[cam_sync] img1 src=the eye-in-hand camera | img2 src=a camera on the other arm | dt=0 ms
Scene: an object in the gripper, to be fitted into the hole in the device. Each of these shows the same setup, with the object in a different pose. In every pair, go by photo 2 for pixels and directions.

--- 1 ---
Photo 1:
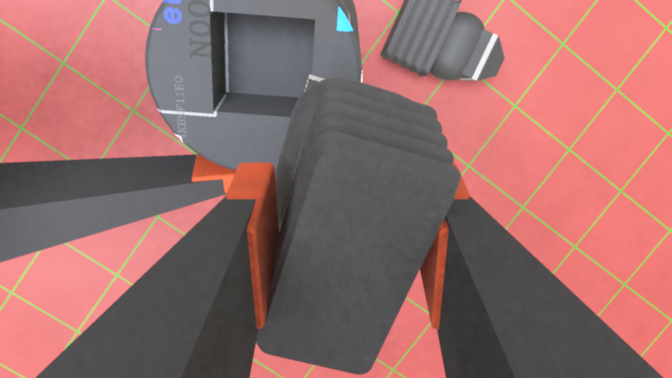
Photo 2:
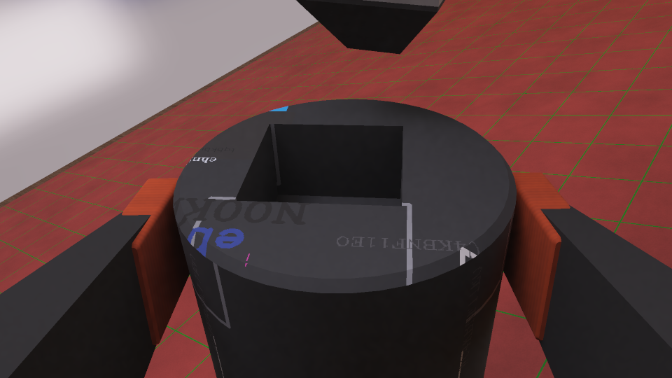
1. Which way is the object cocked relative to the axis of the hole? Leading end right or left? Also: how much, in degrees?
Left, 2°
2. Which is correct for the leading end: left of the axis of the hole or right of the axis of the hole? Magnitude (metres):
Right, 0.0116 m
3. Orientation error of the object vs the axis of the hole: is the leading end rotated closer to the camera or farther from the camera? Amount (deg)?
0°
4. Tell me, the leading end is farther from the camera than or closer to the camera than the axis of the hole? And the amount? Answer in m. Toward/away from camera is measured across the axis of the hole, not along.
Farther, 0.0248 m

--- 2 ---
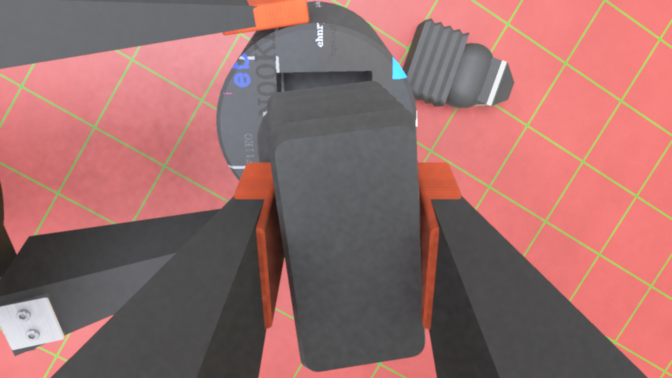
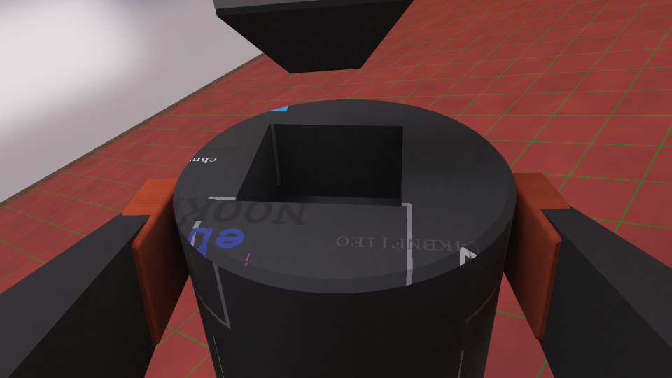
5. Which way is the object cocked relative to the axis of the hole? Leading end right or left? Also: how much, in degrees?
Right, 3°
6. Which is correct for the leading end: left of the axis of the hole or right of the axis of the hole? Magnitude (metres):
Right, 0.0009 m
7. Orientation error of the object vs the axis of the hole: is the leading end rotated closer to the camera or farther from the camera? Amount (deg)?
Closer, 5°
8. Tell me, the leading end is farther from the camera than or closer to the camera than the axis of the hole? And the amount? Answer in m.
Closer, 0.0021 m

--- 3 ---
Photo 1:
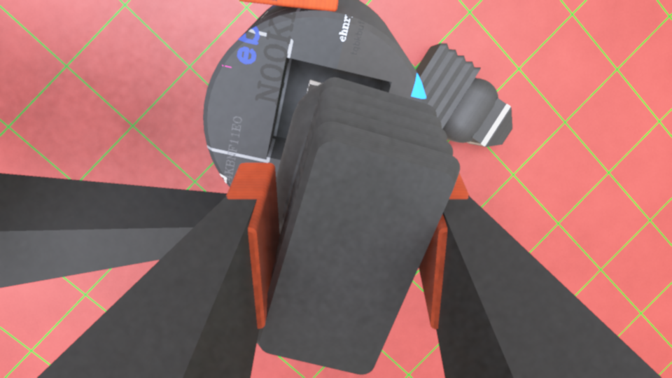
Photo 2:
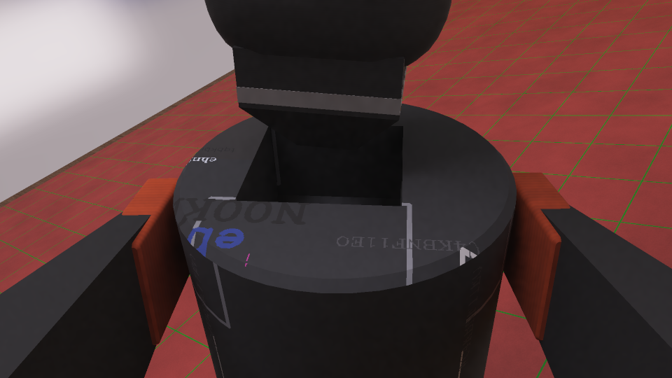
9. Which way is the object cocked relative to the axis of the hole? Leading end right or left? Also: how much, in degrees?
Left, 2°
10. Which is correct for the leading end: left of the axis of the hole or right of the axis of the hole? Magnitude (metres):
Right, 0.0011 m
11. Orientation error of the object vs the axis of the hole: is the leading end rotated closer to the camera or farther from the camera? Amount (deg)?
Farther, 1°
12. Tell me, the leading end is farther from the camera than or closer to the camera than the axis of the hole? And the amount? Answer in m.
Farther, 0.0059 m

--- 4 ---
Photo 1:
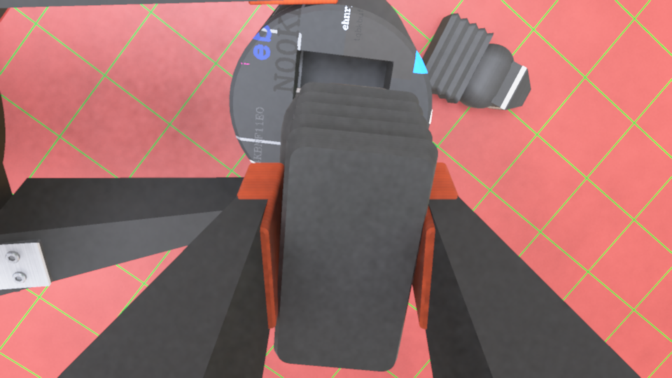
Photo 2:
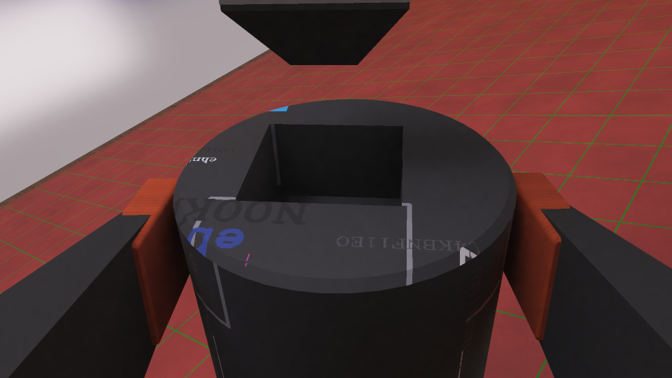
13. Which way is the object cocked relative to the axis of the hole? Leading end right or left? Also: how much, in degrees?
0°
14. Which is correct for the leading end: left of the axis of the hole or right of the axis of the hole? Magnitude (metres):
Right, 0.0011 m
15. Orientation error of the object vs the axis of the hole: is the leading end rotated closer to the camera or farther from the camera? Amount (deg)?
0°
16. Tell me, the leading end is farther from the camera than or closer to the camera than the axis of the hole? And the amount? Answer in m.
Farther, 0.0024 m

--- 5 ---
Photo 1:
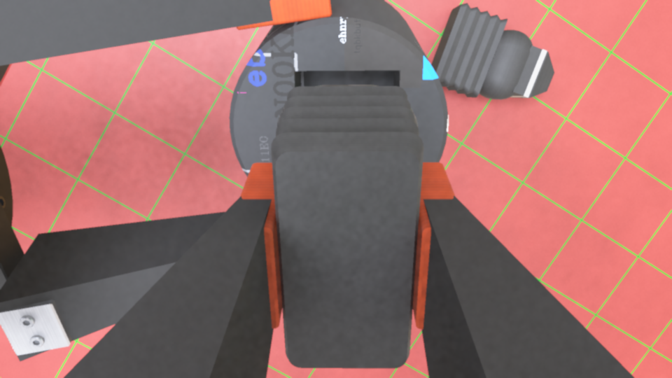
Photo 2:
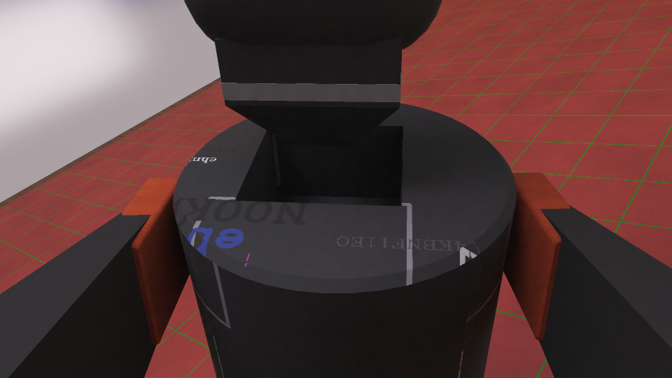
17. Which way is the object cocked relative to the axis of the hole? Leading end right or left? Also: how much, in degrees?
0°
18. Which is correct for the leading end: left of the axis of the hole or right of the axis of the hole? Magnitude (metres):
0.0000 m
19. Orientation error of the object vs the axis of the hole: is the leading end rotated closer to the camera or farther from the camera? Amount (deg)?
0°
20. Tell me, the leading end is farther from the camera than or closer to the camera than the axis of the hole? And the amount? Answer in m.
0.0000 m
